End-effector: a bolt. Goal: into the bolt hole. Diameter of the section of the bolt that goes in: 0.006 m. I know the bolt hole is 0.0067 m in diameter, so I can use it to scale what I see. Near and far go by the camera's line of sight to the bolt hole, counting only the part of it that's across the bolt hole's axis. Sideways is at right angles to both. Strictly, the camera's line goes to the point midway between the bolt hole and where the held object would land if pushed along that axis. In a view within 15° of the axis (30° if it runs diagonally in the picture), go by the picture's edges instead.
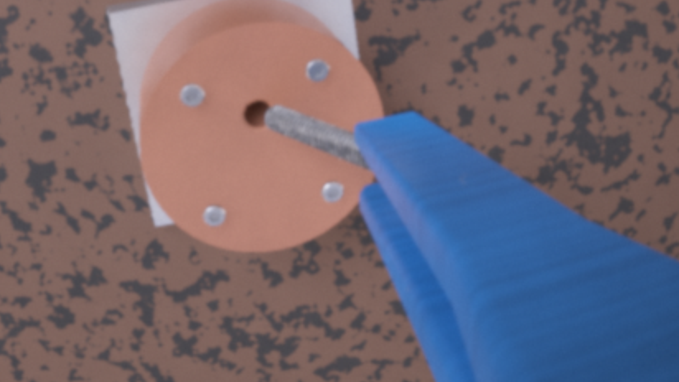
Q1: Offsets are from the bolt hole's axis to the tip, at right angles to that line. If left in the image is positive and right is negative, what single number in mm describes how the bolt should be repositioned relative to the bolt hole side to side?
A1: +3.0 mm

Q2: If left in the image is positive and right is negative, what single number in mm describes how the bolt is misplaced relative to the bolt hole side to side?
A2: -3.0 mm

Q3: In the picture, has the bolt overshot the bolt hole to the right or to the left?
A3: It has overshot to the right.

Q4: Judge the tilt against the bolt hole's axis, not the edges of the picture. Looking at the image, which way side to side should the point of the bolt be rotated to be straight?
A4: Right

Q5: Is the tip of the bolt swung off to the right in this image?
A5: No.
